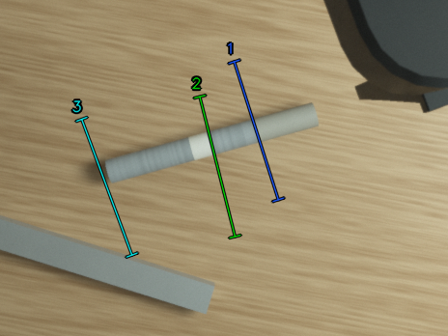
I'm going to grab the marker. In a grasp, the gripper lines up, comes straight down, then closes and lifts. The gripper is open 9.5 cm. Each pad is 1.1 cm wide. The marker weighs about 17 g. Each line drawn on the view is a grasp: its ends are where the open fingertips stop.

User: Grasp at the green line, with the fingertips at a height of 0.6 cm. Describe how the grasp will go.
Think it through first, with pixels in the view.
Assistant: Open fingertips: (199, 96) and (235, 236)
Way in: clear.
The fingers overlap it by 1.0 cm from their tips.
Width at the pads: 1.5 cm
Once gripped, the pads press on it head-on.
Weight: about 17 g
Center of mass: (212, 142), 0.1 cm horizontally from the middle of where it's gripped
The pads can hold that.
Answer: It's held firmly, and lifts cleanly.
